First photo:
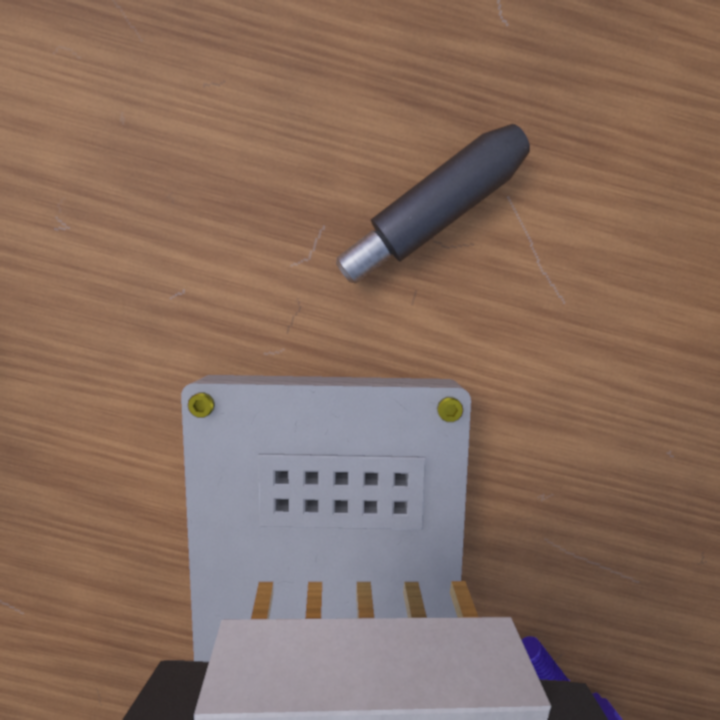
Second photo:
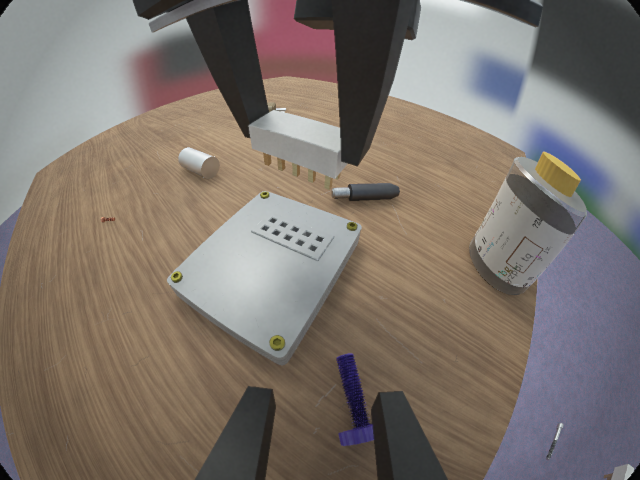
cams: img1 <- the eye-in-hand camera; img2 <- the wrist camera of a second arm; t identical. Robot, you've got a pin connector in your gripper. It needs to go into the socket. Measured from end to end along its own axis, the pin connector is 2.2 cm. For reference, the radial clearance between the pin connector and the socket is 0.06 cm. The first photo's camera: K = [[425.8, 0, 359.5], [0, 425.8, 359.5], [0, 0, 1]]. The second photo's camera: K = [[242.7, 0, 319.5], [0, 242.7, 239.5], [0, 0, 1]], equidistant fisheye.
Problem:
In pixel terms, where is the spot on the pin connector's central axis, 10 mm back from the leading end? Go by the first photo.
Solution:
(366, 663)

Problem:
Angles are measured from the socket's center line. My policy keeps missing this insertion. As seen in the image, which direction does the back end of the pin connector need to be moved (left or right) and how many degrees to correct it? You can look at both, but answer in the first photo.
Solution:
Left, 4 degrees

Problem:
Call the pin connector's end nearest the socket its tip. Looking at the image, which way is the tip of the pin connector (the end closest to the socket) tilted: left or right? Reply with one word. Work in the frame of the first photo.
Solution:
left

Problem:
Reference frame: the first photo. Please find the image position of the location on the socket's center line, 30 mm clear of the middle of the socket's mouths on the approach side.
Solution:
(333, 562)

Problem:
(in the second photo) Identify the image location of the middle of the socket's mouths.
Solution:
(291, 233)

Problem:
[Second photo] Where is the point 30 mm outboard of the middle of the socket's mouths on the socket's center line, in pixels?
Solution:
(290, 189)

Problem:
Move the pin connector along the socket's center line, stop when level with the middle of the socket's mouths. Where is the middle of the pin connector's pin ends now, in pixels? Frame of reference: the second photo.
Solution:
(300, 236)

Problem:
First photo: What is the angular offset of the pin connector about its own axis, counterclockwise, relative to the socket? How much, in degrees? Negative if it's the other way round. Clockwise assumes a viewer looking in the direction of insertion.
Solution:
-2

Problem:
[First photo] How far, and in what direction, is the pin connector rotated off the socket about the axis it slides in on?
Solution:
2 degrees clockwise

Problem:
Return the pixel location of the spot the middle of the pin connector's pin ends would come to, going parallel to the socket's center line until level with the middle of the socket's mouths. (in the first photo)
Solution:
(363, 492)

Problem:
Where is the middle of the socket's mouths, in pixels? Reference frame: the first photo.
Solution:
(341, 493)

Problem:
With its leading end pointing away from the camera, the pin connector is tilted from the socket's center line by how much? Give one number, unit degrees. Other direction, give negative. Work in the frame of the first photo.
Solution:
-8

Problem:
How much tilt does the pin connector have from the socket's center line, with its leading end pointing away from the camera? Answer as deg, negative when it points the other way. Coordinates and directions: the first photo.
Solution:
-8

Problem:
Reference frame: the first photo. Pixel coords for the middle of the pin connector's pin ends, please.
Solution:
(361, 606)

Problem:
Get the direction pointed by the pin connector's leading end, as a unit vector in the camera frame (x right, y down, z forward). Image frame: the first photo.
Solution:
[-0.06, -0.29, 0.95]

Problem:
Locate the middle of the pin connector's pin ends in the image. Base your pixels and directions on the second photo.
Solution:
(301, 169)

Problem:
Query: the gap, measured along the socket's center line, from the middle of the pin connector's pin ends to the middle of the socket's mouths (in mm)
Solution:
42.3

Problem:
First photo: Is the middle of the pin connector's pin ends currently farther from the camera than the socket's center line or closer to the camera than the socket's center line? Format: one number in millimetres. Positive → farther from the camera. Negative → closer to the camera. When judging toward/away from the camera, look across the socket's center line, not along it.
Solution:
-0.8

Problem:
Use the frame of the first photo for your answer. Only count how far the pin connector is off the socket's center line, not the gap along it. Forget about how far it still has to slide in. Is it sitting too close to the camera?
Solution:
Yes

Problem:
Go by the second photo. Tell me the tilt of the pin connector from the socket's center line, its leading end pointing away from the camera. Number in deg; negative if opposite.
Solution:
9

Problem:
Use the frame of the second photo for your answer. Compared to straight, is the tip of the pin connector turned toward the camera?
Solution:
No

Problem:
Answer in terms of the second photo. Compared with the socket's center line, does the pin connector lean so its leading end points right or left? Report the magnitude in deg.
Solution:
1° right
